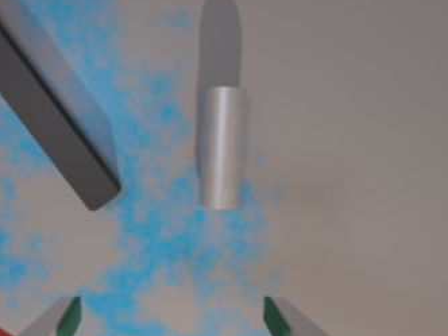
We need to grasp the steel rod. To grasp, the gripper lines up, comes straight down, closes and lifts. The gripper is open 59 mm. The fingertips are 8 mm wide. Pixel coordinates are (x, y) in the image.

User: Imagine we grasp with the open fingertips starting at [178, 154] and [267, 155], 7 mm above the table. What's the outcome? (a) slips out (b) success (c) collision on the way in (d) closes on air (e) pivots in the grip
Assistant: b
